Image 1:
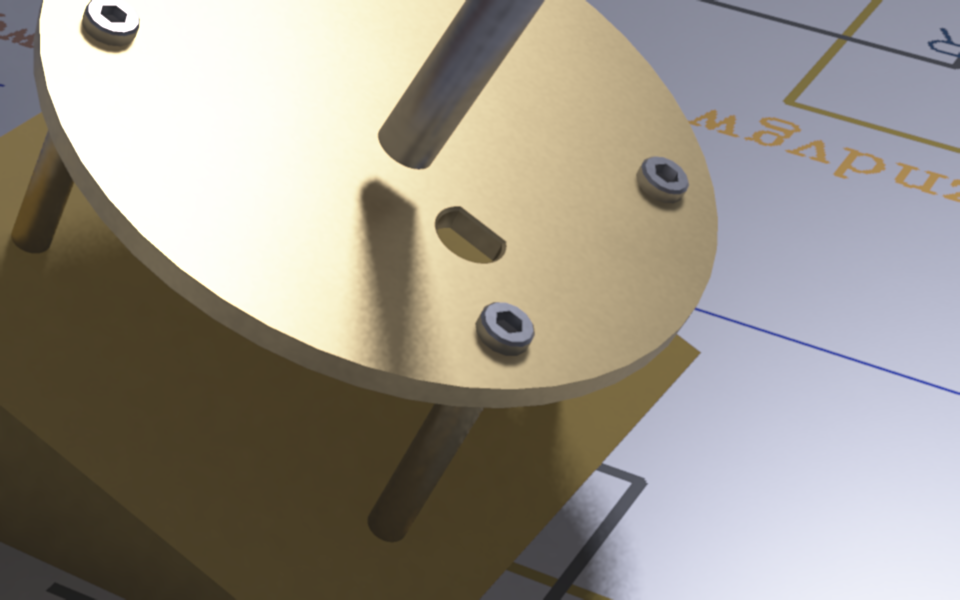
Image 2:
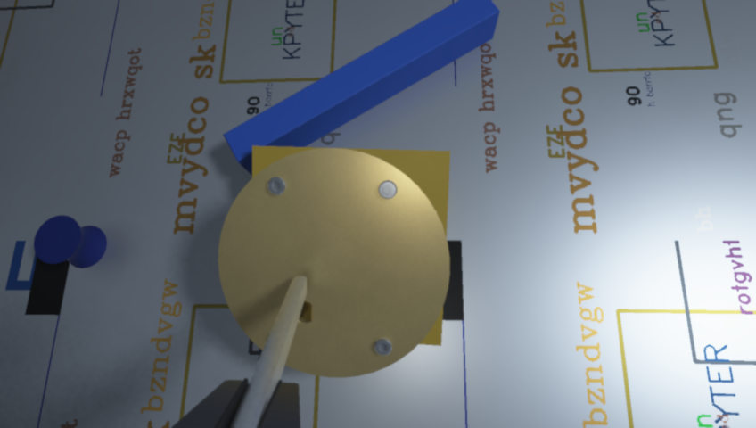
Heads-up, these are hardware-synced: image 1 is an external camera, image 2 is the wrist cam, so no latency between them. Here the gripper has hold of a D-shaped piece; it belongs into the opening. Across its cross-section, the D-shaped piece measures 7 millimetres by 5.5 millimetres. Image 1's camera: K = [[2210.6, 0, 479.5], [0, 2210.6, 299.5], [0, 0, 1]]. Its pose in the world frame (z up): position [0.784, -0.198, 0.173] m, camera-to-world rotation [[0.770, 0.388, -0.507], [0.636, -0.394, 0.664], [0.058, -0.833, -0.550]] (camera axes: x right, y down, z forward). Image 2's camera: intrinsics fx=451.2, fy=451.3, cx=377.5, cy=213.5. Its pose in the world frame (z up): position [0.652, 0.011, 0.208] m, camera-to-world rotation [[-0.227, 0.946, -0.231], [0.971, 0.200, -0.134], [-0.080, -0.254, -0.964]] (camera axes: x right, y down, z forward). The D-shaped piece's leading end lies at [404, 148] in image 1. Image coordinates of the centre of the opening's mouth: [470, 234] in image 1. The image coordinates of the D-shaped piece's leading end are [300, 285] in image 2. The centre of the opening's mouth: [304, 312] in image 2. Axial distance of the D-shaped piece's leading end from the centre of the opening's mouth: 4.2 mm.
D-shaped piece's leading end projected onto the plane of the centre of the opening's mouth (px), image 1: [390, 174]
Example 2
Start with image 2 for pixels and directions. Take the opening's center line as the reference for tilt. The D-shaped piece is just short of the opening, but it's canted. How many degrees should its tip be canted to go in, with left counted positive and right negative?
-7.9°
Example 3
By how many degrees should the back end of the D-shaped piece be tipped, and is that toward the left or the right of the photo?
7.9°, toward the left.
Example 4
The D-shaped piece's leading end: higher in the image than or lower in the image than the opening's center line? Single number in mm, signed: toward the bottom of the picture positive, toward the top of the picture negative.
-11
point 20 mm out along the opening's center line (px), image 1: [541, 108]
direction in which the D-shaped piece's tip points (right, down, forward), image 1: [-0.50, 0.67, 0.55]
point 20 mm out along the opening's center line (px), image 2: [288, 333]
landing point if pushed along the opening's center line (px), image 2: [304, 281]
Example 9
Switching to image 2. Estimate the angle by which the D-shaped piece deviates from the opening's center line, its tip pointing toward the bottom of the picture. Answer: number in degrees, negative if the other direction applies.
-4.1
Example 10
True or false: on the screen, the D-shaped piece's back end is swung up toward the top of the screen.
False
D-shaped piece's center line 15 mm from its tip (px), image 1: [470, 50]
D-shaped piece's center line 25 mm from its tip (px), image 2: [290, 314]
